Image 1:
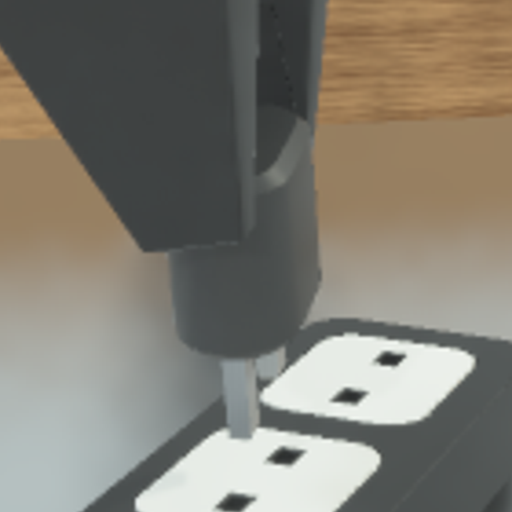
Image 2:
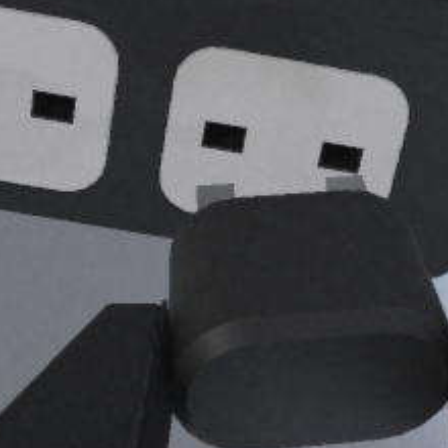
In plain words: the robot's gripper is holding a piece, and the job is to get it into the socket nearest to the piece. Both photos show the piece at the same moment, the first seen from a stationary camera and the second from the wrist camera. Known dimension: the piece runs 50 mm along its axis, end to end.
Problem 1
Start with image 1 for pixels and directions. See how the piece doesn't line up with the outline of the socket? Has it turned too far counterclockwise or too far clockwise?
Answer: counterclockwise

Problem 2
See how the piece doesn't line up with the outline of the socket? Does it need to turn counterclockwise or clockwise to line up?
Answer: clockwise

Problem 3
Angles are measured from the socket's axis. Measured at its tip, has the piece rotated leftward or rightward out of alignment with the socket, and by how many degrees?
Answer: Rightward, 3°

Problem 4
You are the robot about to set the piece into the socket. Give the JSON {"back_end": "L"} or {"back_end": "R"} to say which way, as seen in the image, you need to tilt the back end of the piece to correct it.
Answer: {"back_end": "R"}

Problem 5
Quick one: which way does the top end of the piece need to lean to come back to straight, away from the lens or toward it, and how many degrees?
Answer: Away from the lens, 7°

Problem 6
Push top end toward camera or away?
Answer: away

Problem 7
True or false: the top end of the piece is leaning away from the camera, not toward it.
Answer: False
